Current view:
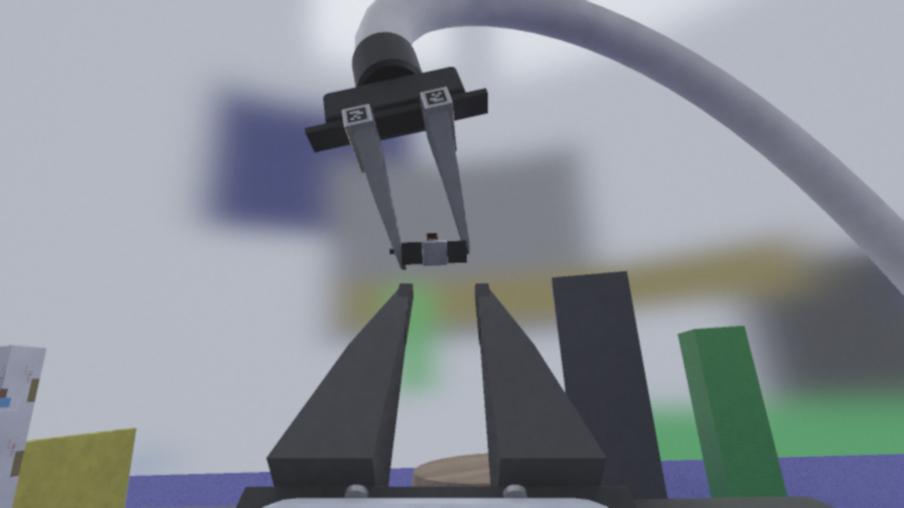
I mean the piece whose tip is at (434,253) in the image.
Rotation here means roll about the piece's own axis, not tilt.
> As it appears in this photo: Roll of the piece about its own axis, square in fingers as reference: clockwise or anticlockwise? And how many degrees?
12° clockwise

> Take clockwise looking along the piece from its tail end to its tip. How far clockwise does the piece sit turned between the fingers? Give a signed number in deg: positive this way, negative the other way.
-12

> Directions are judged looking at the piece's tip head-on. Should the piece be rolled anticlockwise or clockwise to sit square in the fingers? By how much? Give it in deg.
12° anticlockwise

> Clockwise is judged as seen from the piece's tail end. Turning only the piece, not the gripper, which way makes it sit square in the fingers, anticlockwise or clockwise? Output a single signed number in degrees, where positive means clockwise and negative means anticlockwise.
12
